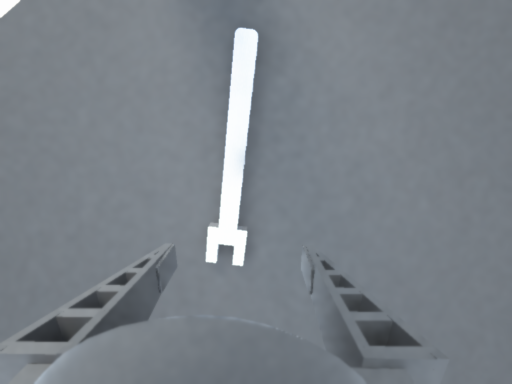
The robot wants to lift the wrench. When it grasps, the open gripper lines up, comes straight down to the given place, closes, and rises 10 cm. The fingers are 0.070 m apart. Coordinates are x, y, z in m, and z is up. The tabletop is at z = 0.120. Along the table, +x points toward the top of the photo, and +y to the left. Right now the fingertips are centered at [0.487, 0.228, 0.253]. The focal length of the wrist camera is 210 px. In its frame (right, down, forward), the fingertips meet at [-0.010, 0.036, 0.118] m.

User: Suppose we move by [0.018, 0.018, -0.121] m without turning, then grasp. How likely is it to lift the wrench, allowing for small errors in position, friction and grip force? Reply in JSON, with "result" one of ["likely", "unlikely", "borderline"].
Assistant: {"result": "borderline"}

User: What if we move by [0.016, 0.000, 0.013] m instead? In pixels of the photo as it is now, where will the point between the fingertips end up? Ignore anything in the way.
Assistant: [235, 243]

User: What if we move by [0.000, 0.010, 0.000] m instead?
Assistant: [221, 255]
